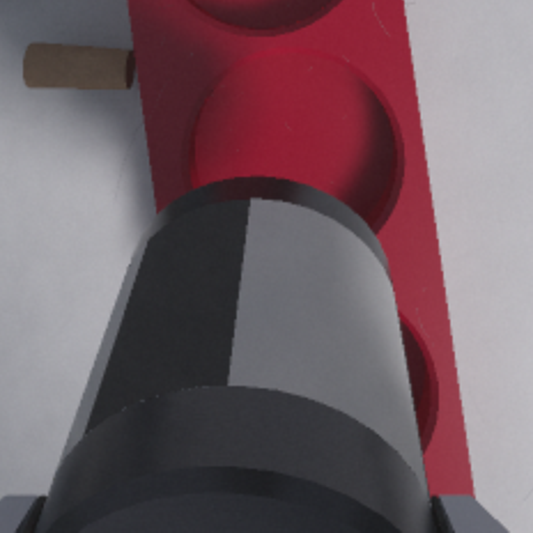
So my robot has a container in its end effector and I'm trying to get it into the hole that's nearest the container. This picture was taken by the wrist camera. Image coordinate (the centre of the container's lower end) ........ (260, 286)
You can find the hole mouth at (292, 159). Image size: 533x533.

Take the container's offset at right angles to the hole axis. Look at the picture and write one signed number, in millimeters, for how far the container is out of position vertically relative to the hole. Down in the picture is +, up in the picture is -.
+20.0 mm

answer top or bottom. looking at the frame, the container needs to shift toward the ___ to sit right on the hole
top

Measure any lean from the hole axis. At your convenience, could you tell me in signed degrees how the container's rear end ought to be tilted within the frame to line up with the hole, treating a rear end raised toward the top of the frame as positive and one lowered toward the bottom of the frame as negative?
+18°

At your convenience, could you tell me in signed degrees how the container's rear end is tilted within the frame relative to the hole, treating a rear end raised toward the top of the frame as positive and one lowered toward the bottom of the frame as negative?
-18°

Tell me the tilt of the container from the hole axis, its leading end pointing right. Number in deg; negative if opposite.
-1

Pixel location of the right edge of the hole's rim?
(398, 160)

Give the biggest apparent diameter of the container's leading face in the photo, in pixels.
243 px

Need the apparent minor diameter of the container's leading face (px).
203 px

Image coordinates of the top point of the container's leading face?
(257, 179)

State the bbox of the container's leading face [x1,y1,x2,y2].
[139, 179, 382, 383]

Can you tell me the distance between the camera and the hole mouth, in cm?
22.1 cm

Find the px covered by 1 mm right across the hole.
3.4

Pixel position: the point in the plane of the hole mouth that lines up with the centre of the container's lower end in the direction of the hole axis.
(270, 226)

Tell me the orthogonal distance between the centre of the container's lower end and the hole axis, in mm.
21.0 mm
